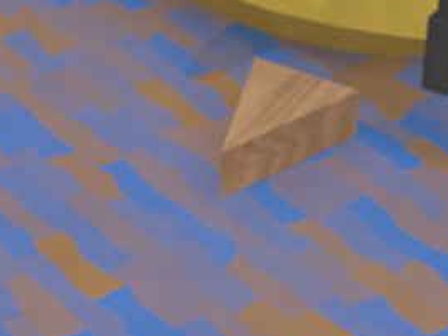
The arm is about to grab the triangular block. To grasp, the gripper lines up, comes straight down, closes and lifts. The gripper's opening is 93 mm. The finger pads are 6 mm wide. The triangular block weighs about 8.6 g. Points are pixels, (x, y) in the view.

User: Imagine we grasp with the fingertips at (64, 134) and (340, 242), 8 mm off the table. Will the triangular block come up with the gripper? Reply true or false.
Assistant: false
